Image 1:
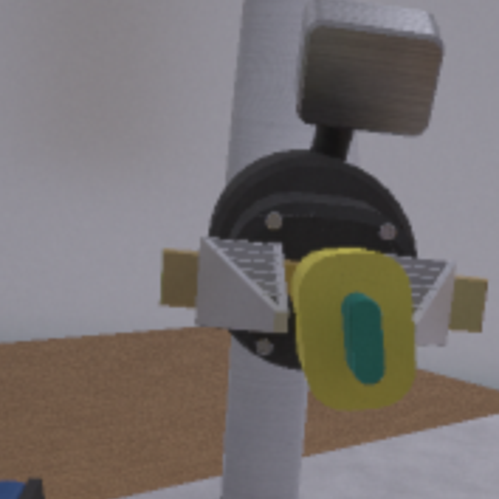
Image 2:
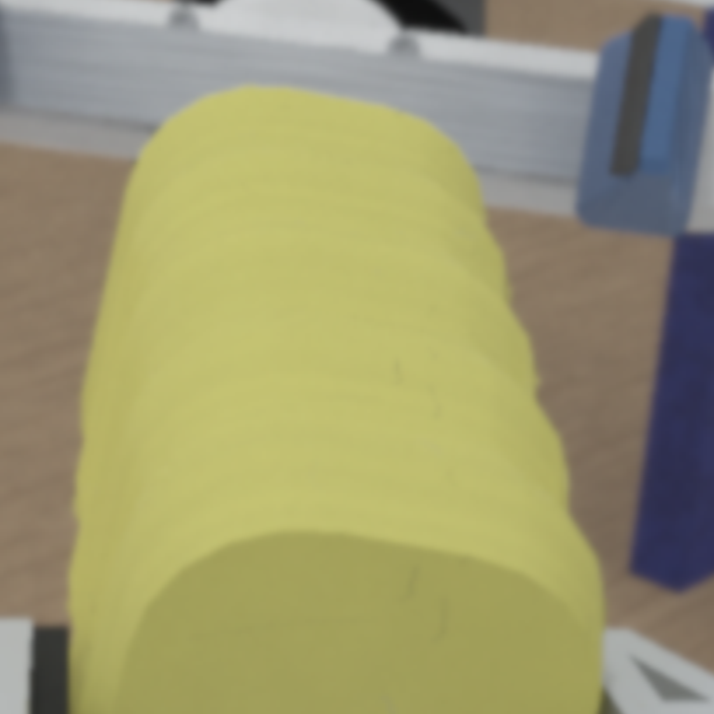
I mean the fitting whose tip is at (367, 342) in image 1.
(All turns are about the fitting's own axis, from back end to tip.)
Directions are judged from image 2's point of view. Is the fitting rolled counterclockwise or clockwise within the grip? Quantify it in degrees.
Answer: Clockwise, 10°
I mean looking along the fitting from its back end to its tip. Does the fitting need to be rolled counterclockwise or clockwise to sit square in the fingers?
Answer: Counterclockwise
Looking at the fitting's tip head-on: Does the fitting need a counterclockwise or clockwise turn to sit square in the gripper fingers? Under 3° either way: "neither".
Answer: Clockwise
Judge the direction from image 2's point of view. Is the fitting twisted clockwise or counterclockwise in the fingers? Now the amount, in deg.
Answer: Clockwise, 10°
